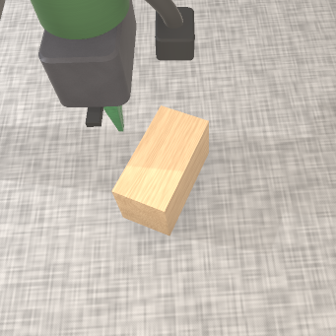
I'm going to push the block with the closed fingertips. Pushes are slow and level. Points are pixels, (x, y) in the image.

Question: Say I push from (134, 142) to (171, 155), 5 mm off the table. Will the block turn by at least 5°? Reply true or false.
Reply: true
